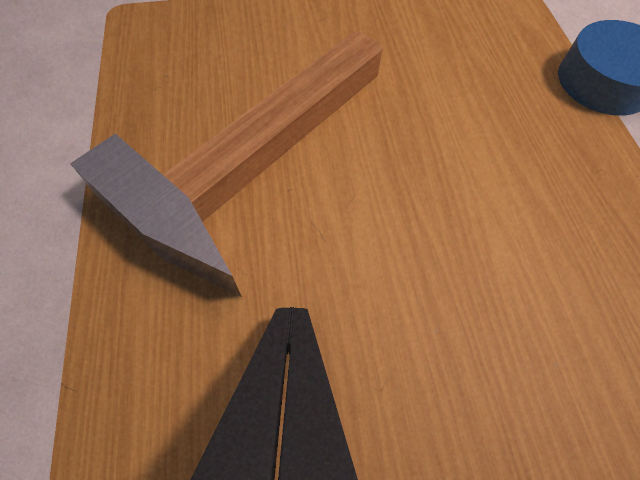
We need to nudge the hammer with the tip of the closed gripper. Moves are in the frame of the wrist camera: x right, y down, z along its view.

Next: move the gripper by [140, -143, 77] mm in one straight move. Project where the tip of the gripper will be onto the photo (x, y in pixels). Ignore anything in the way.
[531, 55]

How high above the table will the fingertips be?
11 mm

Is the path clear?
Yes.

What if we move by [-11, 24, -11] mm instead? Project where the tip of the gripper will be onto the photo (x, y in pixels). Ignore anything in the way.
[261, 378]
